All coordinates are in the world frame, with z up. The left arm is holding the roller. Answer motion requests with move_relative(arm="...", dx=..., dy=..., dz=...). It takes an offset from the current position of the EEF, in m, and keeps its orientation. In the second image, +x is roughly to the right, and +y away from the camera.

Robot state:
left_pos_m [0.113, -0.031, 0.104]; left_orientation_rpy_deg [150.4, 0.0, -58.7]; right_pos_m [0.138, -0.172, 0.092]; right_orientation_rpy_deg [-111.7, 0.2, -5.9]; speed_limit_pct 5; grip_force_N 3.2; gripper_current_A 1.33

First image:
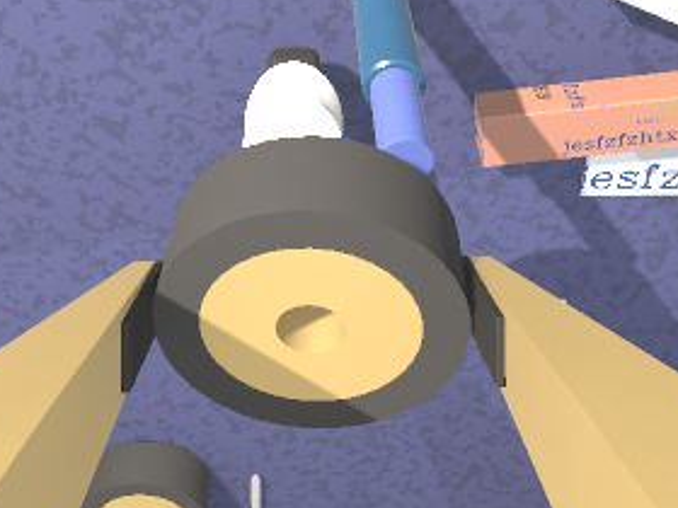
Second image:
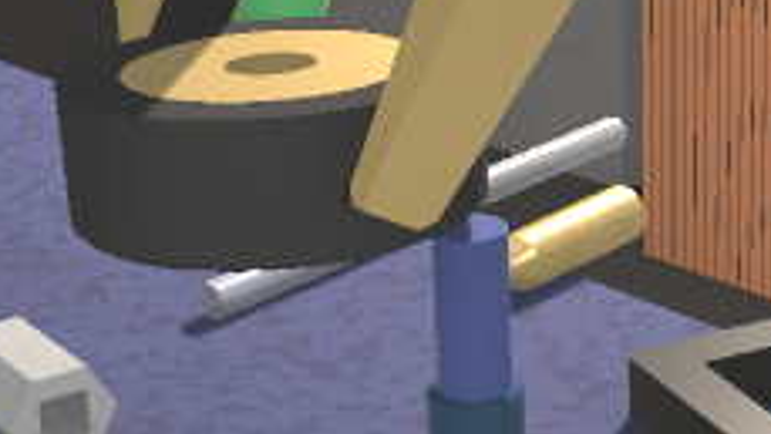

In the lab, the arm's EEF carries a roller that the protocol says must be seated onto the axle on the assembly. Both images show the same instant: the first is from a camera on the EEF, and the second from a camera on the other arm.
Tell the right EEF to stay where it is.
move_relative(arm="right", dx=0.000, dy=0.000, dz=0.000)
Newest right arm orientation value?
[-111.7, 0.2, -5.9]
